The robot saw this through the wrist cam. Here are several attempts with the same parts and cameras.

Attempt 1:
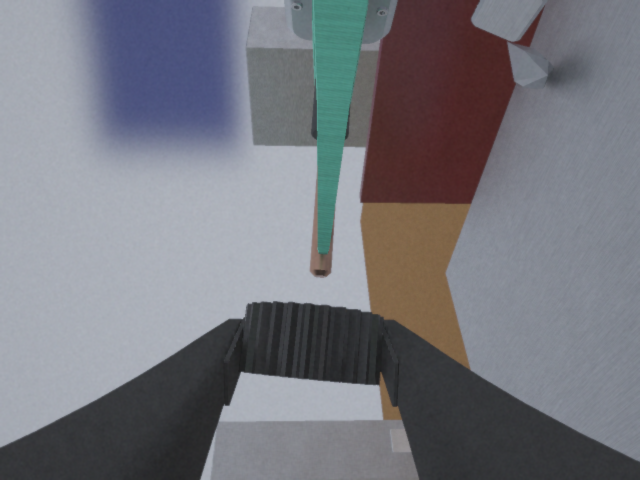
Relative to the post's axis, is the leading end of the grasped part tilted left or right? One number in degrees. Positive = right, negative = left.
+1

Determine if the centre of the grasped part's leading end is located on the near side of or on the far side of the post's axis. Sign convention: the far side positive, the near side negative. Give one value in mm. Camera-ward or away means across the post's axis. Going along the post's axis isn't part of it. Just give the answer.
-12.0

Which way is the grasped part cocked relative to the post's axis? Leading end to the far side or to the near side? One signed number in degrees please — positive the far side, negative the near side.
0
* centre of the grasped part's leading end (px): [315, 312]
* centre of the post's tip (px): [320, 276]

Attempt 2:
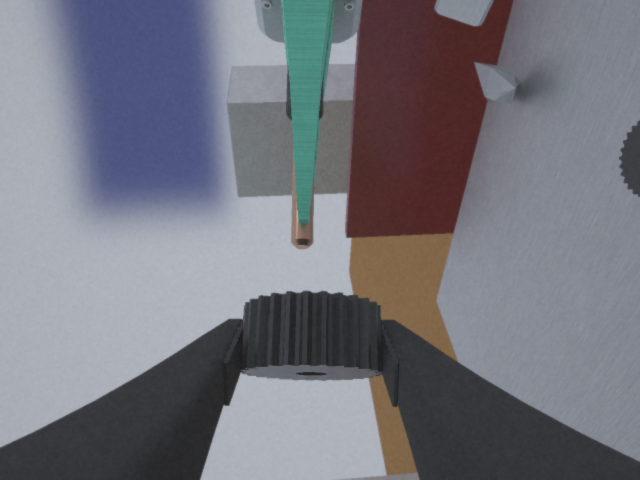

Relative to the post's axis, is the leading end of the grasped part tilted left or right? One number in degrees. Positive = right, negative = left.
+1

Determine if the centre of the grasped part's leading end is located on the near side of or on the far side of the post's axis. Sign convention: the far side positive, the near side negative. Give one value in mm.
-1.6

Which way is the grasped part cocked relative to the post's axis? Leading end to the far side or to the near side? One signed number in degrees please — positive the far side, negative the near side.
0
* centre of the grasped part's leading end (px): [312, 308]
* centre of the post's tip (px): [302, 247]

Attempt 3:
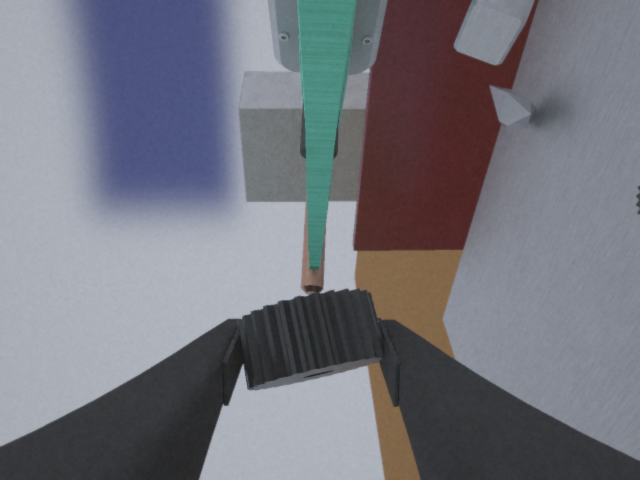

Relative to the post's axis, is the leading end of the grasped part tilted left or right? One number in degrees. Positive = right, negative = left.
-15

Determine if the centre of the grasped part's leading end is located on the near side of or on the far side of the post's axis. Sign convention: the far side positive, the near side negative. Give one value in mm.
-4.4

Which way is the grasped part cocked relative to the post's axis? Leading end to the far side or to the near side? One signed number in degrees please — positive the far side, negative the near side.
-2
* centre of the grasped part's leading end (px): [304, 310]
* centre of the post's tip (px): [311, 293]

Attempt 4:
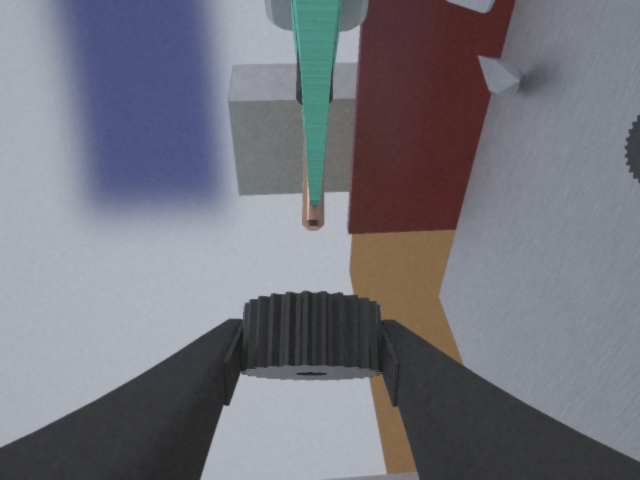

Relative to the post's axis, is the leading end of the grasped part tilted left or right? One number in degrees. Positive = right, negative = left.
0

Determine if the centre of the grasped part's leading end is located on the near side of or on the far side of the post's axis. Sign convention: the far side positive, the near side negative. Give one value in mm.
0.0

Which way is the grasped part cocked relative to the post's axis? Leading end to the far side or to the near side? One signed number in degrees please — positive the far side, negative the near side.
0
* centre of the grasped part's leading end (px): [312, 308]
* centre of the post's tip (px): [313, 228]

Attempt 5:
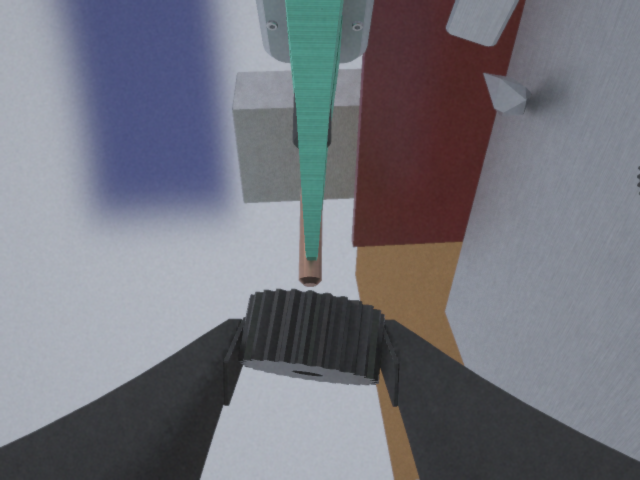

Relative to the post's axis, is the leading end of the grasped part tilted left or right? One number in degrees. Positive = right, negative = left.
+8

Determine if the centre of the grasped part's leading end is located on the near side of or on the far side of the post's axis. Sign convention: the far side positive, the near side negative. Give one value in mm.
+1.2

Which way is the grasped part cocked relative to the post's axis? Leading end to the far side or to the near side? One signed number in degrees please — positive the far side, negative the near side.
0
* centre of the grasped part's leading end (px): [316, 309]
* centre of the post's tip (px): [310, 285]

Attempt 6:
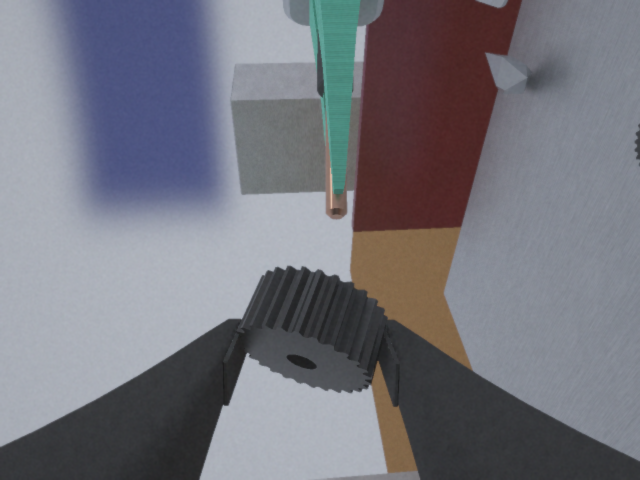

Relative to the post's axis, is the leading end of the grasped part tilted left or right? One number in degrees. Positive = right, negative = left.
+18

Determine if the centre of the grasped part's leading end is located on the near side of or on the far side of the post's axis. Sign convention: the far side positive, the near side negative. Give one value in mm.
-0.2

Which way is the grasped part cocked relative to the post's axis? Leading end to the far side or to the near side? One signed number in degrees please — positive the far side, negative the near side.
+13
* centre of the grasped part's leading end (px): [322, 304]
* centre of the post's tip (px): [336, 217]
